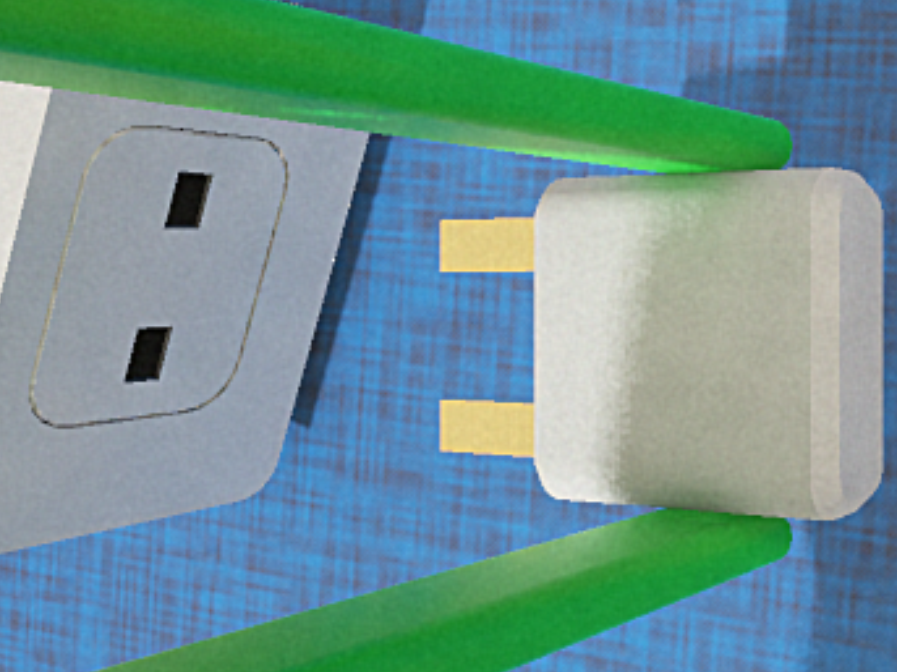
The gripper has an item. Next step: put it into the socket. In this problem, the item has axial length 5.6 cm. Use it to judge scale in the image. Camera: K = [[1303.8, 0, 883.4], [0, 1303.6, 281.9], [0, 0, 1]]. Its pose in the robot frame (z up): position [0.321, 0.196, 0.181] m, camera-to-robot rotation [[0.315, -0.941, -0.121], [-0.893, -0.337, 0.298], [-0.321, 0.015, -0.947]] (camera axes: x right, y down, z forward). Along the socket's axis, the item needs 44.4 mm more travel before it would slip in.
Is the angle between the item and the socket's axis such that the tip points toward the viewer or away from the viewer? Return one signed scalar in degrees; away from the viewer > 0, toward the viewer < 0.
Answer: 11
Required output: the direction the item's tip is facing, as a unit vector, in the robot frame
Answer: [-0.34, 0.94, -0.09]
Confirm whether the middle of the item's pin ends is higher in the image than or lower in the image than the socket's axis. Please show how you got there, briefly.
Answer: Tip at x=448, y=334, socket at x=168, y=278
Gap along the axis ≈ 44.4 mm
Pushed straight in, it lands at x=186, y=219
Its miss has a component of 60.9 px toward the top of the picture
Scale that way ≈ 7.6 px/mm
Offset = 60.9 / 7.6 = 8.0 mm
Answer: Higher
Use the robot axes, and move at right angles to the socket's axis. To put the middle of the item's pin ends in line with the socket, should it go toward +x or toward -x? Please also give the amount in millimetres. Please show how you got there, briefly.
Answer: Move toward the bottom of the picture ≈ 8.0 mm, along [-0.94, 0.00, 0.33]
Move away from the viewer ≈ 2.3 mm, along [-0.33, 0.00, -0.94]
x: 8.0 × -0.94 + 2.3 × -0.33 = -8.3 mm
Answer: -x, 8.3 mm
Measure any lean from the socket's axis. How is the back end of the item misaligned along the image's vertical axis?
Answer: Tilted up
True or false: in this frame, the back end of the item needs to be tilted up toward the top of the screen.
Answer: False
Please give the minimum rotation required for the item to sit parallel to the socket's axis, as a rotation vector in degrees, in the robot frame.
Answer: [5, 0, -20]
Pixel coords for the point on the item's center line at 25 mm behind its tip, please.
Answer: x=616, y=338
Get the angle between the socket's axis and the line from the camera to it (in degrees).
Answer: 46 deg
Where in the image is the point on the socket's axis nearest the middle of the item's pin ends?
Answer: x=428, y=397
